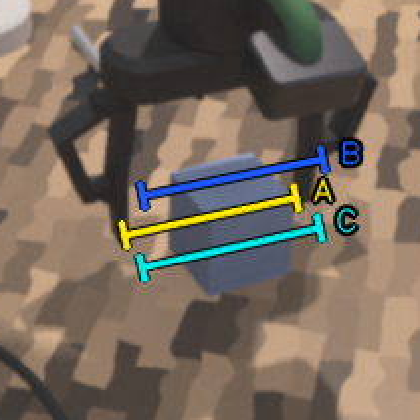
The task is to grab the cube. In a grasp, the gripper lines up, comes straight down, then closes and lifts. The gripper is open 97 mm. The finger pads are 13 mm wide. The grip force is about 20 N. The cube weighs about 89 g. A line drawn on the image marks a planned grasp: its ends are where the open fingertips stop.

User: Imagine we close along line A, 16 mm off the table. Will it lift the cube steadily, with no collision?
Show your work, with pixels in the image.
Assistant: Open fingertips: [124, 235] and [296, 198]
Way in: clear.
The fingers overlap it by 31 mm from their tips.
Width at the pads: 46 mm
Once gripped, the pads press on it head-on.
Weight: about 89 g
Center of mass: [230, 223], 21 mm horizontally from the middle of where it's gripped
The pads can hold that.
Answer: Yes.
